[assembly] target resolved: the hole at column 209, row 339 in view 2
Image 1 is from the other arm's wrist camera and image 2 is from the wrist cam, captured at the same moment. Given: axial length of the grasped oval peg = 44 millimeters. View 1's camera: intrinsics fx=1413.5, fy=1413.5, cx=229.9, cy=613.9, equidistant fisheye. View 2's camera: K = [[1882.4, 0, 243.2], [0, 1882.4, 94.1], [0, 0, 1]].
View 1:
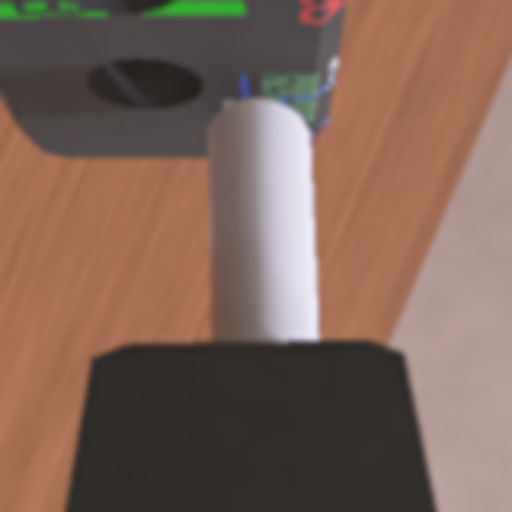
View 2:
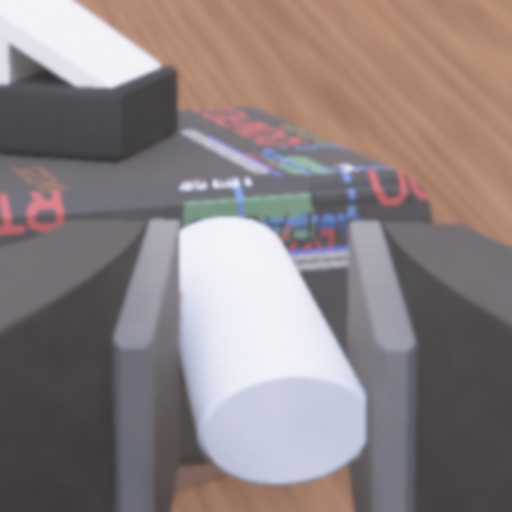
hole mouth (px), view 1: [144, 85]
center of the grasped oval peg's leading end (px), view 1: [258, 135]
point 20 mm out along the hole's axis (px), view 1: [137, 380]
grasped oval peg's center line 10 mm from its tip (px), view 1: [262, 270]
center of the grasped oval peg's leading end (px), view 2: [221, 259]
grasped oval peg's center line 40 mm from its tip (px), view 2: [278, 407]
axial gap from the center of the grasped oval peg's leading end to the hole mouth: 3.6 mm
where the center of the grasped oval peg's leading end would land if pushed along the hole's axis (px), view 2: [205, 248]
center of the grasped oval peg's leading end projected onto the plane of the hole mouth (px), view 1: [259, 83]
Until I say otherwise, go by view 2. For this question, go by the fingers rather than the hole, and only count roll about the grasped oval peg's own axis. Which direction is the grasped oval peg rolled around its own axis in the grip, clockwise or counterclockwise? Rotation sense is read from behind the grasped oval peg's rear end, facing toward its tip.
counterclockwise
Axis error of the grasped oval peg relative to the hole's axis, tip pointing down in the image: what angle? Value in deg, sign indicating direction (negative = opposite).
2
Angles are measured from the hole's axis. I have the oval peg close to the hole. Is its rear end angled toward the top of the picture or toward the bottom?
Top
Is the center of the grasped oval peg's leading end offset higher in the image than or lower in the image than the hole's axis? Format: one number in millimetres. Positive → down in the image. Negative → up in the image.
-7.6
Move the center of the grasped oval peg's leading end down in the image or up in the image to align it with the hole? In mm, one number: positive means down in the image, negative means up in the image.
7.6
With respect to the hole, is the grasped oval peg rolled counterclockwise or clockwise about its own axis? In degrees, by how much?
counterclockwise, 5°
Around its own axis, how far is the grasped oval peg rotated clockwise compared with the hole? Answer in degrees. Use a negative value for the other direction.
-5
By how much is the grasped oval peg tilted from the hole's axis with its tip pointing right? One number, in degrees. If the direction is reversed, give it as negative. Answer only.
15
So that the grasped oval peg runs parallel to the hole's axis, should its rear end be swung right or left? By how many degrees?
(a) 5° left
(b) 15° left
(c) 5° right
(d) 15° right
d
